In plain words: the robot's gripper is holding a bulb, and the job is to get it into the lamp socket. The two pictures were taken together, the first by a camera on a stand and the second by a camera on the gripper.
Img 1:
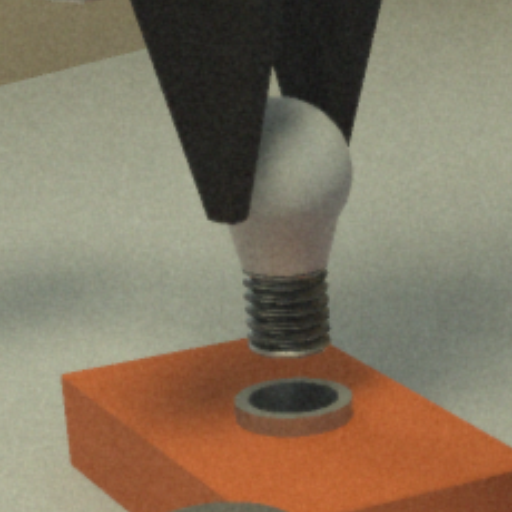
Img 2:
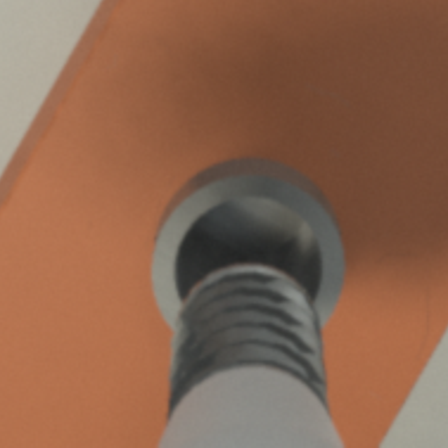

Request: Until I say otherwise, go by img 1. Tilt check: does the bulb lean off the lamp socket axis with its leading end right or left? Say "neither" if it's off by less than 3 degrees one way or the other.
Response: neither
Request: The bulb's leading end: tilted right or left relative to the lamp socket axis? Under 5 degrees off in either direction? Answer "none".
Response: none
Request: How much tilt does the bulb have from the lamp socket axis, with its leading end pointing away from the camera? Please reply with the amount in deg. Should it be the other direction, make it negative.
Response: 0
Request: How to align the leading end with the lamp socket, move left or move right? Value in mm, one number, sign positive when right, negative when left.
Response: 0.2
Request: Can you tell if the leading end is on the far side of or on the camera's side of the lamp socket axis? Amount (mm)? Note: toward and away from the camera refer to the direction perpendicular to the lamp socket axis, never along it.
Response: Camera's side, 0.3 mm
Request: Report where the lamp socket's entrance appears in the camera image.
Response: (293, 397)
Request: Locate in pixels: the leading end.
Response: (289, 346)
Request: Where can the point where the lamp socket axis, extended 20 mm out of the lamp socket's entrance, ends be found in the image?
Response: (287, 301)
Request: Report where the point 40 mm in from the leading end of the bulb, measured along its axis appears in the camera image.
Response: (277, 145)
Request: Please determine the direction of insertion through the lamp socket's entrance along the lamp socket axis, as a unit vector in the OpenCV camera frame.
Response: [0.00, 0.90, 0.44]
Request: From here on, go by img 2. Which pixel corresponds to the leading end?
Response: (247, 331)
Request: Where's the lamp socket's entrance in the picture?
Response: (248, 269)
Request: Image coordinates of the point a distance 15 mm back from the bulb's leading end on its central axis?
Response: (248, 435)
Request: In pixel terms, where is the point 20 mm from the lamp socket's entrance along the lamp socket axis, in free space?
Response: (251, 390)
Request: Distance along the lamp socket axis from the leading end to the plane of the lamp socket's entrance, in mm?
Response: 11.0 mm
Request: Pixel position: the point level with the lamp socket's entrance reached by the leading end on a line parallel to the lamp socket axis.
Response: (245, 270)
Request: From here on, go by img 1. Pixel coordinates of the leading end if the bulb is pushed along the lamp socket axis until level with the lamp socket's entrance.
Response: (292, 398)
